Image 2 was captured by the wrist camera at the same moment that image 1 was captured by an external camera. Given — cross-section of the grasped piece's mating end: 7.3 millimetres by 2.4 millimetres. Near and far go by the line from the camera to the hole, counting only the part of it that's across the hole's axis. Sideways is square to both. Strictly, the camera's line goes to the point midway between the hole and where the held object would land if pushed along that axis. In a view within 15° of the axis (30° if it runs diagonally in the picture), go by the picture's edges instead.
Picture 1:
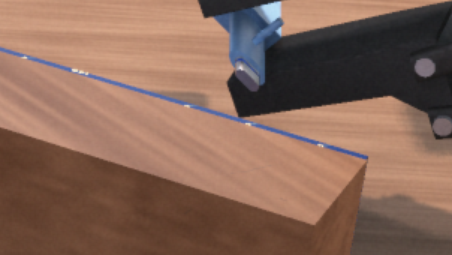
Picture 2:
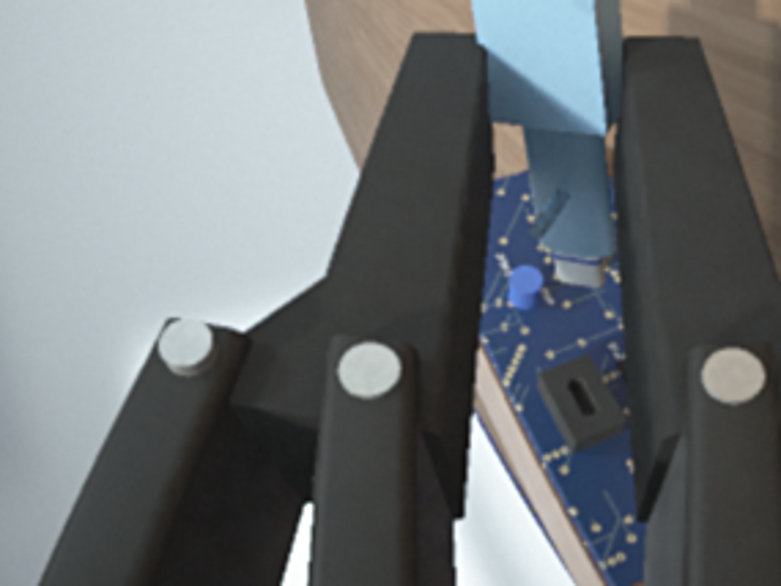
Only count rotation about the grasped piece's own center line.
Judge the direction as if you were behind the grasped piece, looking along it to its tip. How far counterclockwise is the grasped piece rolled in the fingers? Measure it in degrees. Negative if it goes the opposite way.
-23.0
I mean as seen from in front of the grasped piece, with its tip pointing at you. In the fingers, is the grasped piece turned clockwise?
No
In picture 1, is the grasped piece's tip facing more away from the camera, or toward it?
Toward
